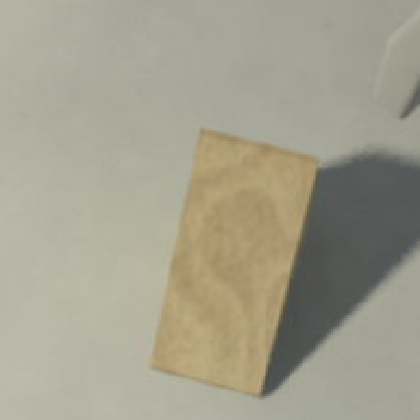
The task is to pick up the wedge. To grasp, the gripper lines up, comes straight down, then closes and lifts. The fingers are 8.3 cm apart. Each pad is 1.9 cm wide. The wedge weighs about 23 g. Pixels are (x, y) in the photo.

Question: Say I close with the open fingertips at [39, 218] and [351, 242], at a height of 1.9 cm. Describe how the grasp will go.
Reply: It's held firmly, and lifts cleanly.
